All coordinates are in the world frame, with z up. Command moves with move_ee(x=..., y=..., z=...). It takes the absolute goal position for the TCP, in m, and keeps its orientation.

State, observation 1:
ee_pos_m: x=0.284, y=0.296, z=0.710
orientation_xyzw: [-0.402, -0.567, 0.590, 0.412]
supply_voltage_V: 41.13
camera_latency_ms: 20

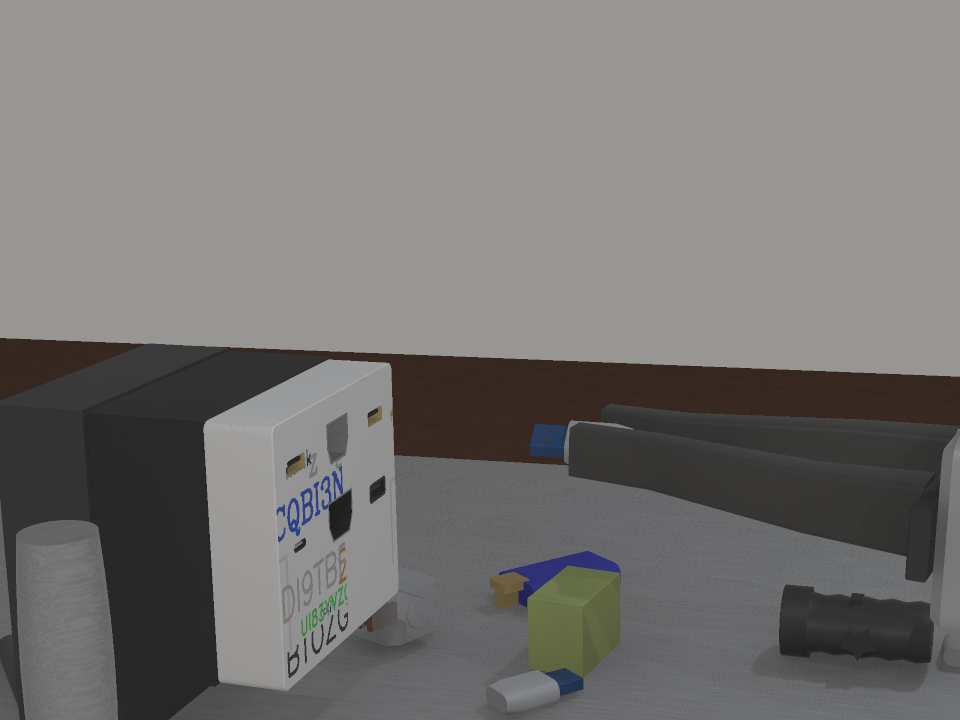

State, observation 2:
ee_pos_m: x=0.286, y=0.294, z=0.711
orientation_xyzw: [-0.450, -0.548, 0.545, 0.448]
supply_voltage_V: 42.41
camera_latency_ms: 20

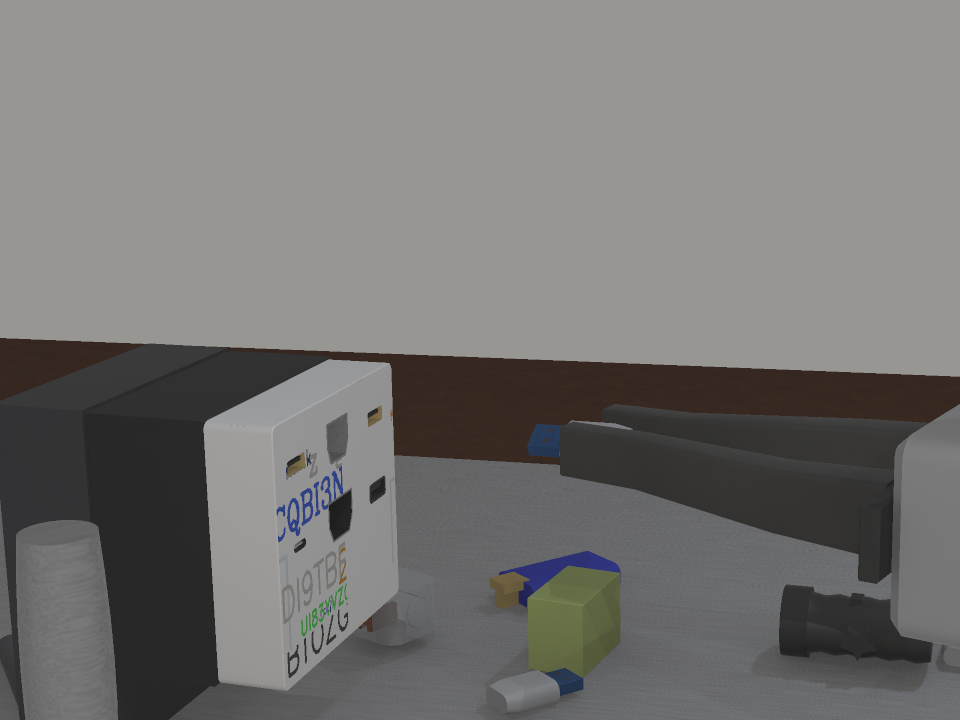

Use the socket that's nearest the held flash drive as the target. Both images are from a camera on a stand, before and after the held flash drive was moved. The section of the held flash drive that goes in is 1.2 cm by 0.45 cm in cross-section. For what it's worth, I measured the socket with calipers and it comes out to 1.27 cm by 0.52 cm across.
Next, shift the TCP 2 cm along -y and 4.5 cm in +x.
move_ee(x=0.331, y=0.274, z=0.711)

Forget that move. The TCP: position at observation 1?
x=0.284, y=0.296, z=0.710

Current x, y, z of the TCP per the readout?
x=0.286, y=0.294, z=0.711
